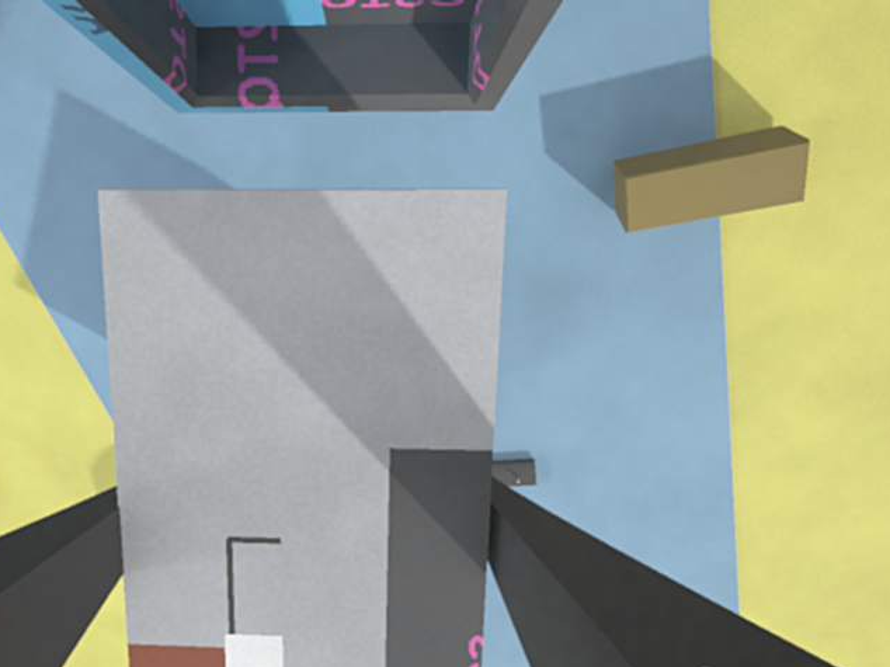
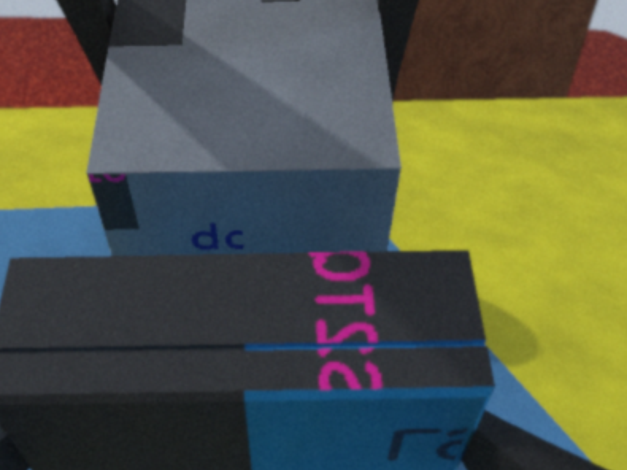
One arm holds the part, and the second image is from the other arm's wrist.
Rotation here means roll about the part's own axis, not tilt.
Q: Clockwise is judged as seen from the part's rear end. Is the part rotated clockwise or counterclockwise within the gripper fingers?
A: Counterclockwise
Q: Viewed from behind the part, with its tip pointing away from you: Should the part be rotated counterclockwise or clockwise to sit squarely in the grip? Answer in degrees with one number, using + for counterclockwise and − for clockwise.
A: -3
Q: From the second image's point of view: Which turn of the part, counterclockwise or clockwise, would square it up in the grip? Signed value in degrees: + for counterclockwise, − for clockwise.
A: 3
